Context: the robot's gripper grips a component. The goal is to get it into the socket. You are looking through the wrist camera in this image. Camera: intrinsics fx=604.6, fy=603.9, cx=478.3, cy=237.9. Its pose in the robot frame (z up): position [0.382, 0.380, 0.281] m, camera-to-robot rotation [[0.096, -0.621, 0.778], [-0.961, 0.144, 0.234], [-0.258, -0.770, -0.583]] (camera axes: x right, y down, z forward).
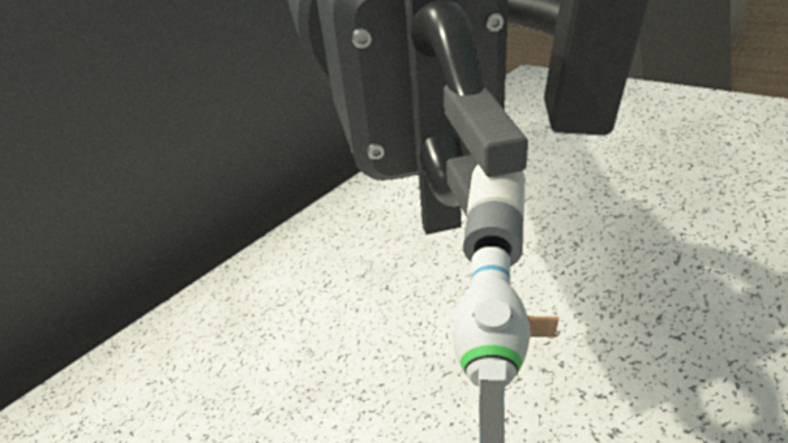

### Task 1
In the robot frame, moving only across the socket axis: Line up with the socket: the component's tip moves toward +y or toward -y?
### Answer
+y
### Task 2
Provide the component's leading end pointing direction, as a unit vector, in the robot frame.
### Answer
[0.99, 0.06, 0.11]
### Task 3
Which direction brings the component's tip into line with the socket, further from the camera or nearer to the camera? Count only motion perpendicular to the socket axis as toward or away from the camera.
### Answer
Further
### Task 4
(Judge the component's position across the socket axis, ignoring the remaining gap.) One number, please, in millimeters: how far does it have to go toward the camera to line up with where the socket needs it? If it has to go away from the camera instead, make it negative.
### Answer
-7.6 mm
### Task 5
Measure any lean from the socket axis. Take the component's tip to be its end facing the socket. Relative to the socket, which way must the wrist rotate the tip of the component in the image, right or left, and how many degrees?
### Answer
Right, 3.7 degrees
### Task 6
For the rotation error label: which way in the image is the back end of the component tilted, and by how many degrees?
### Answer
Right, 3.7°
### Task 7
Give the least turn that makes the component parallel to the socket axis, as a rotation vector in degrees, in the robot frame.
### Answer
[0, 2, -3]
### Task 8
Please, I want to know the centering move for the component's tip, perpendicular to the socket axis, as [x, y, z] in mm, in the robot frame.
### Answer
[0.5, 2.2, -7.2]
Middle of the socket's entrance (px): (492, 249)
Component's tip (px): (491, 260)
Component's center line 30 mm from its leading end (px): (491, 414)
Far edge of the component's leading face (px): (489, 273)
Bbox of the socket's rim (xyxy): [473, 235, 512, 263]
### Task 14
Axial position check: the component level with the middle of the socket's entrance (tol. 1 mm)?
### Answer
No
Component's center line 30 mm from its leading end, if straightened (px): (477, 411)
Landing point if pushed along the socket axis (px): (494, 220)
